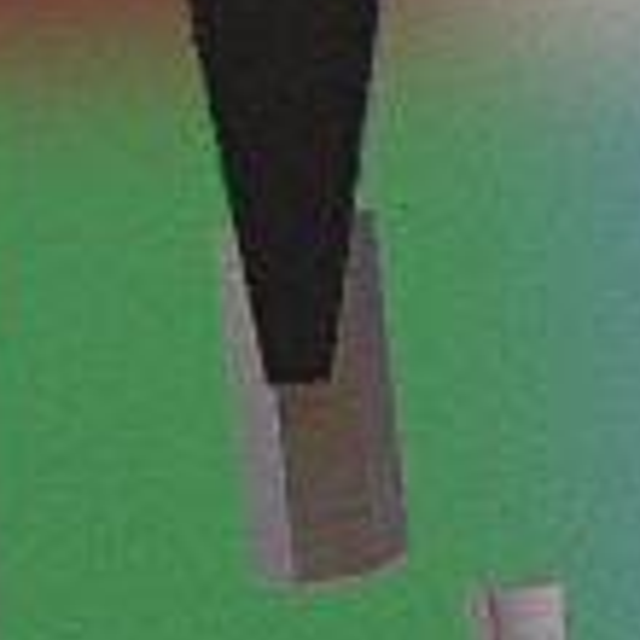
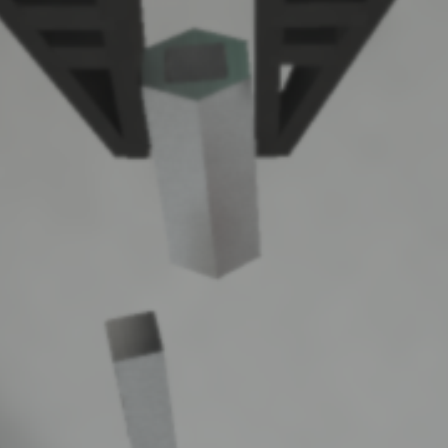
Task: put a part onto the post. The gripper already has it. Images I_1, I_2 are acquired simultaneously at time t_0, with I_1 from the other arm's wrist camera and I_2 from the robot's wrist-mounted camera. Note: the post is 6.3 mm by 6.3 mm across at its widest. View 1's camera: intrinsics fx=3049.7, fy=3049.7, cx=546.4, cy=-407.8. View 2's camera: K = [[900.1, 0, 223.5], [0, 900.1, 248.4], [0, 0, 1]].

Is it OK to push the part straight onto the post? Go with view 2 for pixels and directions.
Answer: No. Tilt the part's top 2 degrees right and 3 degrees closer to the camera, pivoting on its bottom. Twist it 11 degrees counterclockwise, as seen from its top. Shift the part 11 mm left and 13 mm closer to the camera. Then guide it straight on.
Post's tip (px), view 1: [513, 583]
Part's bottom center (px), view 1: [329, 567]
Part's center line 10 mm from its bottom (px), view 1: [316, 443]
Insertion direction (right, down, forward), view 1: [0.07, 0.99, -0.13]
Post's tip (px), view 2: [133, 335]
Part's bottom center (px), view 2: [214, 242]
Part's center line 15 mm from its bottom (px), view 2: [205, 156]
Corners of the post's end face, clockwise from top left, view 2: [104, 320], [154, 310], [164, 351], [112, 362]
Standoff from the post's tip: 1 mm
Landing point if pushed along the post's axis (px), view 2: [215, 246]
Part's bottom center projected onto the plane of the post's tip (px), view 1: [330, 577]
